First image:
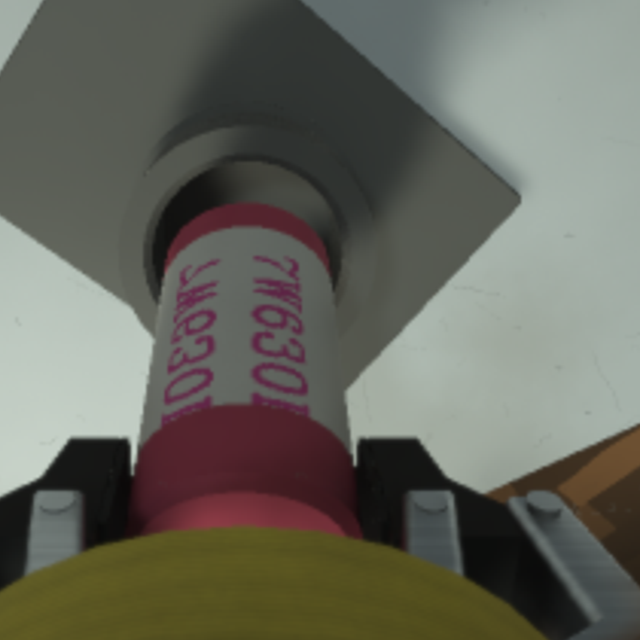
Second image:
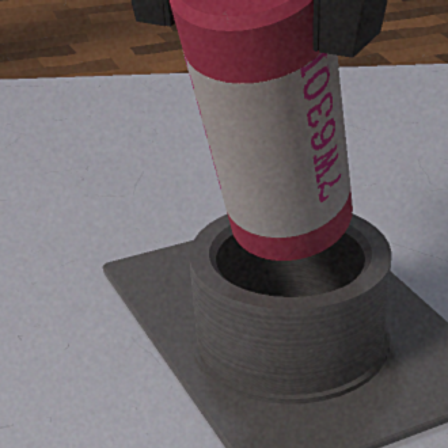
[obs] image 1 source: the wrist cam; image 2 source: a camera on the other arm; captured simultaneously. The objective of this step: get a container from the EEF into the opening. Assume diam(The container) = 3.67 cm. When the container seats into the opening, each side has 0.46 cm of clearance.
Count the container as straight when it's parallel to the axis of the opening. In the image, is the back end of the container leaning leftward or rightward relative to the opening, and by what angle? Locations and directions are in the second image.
Leftward, 8°
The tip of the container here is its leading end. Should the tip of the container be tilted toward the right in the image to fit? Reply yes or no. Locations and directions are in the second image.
no
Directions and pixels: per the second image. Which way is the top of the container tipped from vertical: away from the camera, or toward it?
toward
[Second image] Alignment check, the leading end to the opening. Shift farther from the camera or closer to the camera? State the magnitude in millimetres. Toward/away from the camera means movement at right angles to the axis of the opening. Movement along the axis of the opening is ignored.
closer, 1 mm
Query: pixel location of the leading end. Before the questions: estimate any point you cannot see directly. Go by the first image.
(247, 269)
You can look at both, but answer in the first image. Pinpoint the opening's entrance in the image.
(247, 260)
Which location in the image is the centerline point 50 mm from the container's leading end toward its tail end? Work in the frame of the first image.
(245, 434)
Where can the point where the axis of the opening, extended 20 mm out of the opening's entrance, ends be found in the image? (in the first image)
(247, 287)
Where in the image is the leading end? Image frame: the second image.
(292, 218)
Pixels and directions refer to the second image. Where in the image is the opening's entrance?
(290, 251)
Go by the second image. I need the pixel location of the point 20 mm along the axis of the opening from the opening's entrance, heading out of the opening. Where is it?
(290, 189)
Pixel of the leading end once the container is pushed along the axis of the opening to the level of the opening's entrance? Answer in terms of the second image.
(292, 249)
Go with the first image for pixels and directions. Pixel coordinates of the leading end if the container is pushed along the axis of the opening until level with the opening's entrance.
(247, 256)
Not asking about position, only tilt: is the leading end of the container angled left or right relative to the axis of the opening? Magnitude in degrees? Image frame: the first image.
right, 1°
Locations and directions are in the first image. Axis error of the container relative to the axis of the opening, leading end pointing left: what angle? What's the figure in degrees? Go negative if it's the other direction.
-1
